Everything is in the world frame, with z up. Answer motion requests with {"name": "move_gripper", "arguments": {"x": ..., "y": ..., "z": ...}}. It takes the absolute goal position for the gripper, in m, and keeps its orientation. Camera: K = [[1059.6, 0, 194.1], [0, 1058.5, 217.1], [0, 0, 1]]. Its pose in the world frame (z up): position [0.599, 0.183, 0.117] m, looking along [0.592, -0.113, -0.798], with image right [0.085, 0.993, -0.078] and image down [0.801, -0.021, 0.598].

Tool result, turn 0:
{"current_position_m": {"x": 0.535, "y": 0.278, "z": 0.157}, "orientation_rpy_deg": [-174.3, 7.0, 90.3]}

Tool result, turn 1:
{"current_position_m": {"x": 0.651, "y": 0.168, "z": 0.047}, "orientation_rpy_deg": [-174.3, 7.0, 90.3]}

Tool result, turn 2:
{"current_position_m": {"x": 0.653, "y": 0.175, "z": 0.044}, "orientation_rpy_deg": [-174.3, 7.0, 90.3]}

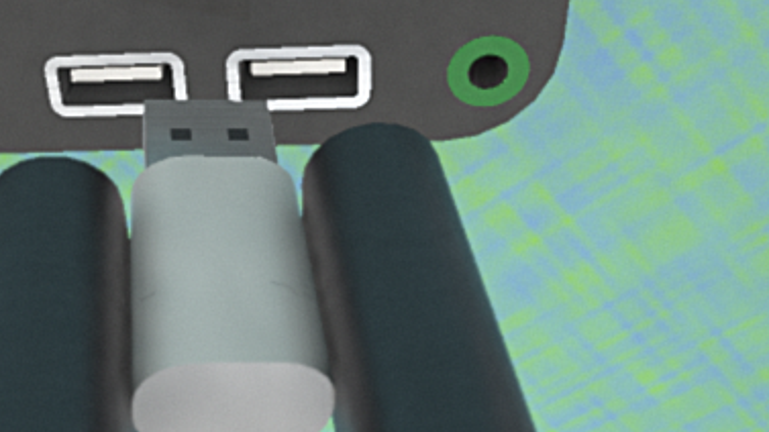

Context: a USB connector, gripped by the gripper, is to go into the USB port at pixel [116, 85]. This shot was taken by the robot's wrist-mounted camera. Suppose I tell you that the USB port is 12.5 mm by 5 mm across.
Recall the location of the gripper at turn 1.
{"x": 0.651, "y": 0.168, "z": 0.047}
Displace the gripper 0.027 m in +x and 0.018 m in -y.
{"name": "move_gripper", "arguments": {"x": 0.680, "y": 0.157, "z": 0.044}}
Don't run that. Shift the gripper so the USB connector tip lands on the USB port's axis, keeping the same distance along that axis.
{"name": "move_gripper", "arguments": {"x": 0.654, "y": 0.165, "z": 0.044}}
